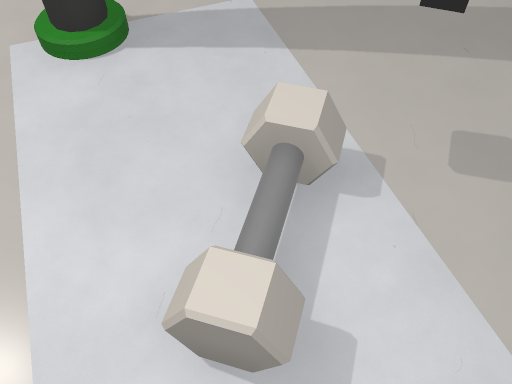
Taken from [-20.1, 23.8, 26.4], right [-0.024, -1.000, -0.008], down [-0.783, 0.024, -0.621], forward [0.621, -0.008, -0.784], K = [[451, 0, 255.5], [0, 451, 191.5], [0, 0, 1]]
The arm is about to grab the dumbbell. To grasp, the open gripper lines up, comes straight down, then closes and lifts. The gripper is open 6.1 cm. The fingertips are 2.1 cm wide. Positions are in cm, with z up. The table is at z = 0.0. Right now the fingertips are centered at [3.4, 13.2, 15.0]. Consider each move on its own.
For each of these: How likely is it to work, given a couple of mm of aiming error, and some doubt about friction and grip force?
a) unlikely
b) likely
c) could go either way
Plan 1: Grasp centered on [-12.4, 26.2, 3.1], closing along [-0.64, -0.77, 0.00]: a
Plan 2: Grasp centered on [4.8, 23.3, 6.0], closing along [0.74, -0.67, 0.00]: a
